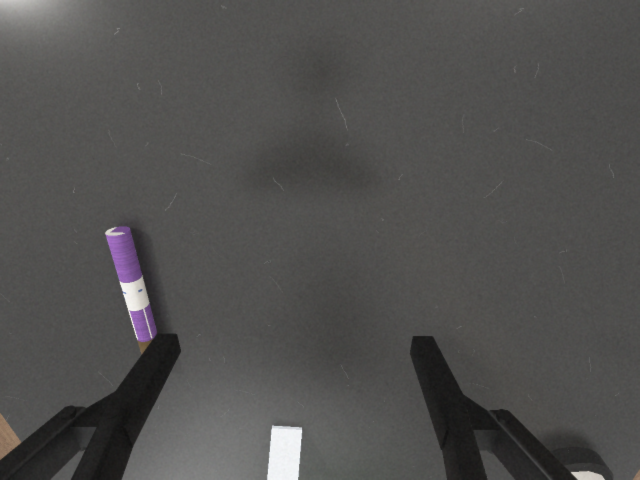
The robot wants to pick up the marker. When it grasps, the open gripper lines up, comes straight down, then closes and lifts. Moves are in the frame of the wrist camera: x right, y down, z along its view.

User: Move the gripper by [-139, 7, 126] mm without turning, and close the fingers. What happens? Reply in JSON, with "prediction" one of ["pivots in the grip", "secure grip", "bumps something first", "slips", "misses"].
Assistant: {"prediction": "secure grip"}

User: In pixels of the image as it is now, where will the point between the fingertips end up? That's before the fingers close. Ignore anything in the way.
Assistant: [140, 305]

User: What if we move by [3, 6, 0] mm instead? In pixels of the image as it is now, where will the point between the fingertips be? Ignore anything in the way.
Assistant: [302, 357]

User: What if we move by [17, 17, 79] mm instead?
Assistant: [328, 333]

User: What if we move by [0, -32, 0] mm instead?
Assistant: [295, 273]

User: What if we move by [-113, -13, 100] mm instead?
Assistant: [156, 285]

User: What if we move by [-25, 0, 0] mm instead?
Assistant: [239, 344]

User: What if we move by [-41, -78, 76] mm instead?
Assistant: [243, 195]

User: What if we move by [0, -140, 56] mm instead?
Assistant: [302, 91]
